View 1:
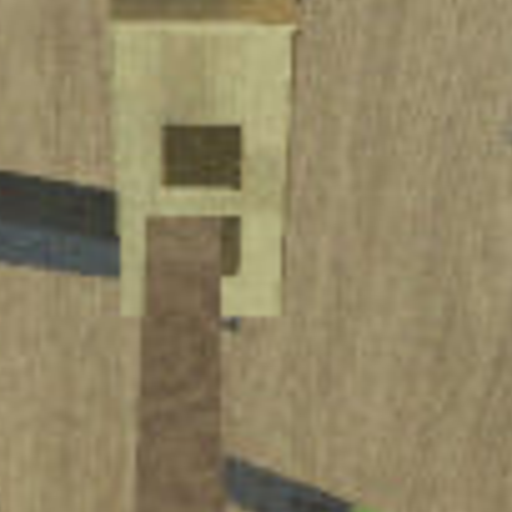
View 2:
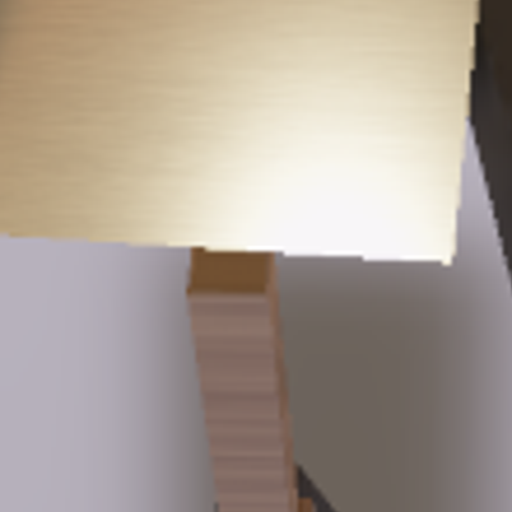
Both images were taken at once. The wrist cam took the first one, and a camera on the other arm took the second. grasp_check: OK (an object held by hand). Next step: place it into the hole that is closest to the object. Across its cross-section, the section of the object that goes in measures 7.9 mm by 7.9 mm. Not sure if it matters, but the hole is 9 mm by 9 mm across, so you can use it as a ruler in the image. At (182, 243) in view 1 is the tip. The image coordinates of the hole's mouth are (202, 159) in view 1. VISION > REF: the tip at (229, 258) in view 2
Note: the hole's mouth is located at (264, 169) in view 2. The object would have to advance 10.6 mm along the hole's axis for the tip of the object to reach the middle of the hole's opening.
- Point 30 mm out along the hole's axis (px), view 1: (200, 344)
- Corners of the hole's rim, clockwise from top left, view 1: (161, 126), (243, 127), (241, 192), (163, 191)
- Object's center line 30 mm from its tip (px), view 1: (180, 433)
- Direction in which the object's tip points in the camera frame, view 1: [-0.02, -0.70, 0.72]
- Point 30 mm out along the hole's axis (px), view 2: (266, 363)
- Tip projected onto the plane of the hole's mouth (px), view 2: (227, 184)
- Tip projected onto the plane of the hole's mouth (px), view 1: (184, 183)
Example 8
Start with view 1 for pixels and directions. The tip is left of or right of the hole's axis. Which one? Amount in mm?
Left, 2.0 mm
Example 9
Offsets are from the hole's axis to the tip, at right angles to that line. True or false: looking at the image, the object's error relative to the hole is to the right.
False
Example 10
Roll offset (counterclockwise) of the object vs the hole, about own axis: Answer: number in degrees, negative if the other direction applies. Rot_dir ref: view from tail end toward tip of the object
-1
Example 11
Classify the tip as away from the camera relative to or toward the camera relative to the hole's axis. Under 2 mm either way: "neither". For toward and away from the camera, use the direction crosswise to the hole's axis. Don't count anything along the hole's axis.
Away
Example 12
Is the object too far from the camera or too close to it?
Too far from the camera, by 3.4 mm.
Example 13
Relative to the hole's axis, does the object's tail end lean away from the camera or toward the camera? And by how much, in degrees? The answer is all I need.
Toward, 3 degrees
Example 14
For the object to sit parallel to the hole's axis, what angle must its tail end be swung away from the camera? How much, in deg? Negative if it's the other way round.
+3
